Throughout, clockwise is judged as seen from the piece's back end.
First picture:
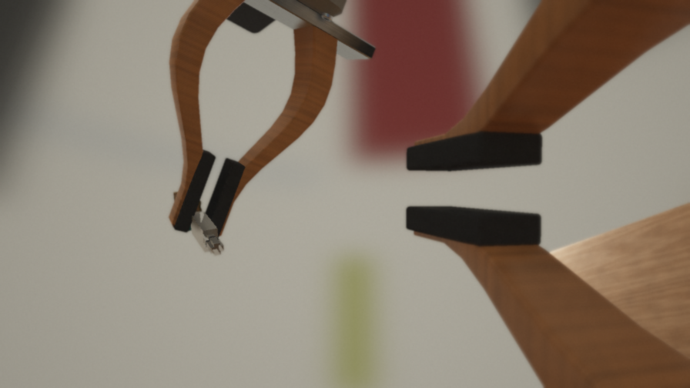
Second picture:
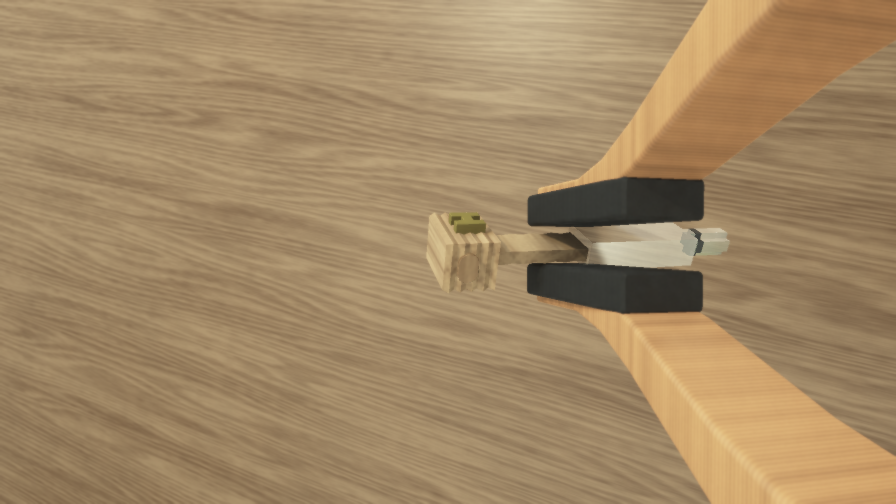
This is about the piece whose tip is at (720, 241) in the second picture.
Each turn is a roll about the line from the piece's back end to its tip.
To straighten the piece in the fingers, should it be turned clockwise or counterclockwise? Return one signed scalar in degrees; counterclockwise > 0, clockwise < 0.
+25
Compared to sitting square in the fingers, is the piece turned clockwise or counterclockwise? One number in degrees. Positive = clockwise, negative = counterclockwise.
+25
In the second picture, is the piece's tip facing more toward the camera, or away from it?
away
